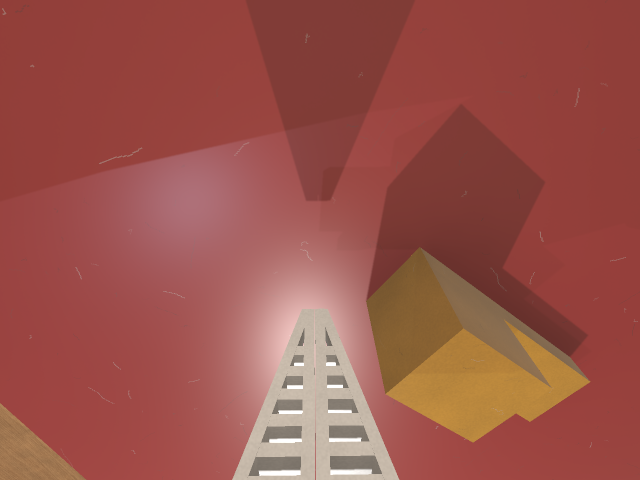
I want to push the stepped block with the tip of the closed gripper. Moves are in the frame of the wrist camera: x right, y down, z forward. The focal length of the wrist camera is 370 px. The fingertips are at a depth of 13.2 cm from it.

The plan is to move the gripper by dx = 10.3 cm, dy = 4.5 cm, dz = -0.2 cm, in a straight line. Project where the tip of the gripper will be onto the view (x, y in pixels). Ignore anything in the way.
(606, 441)

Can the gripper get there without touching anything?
No
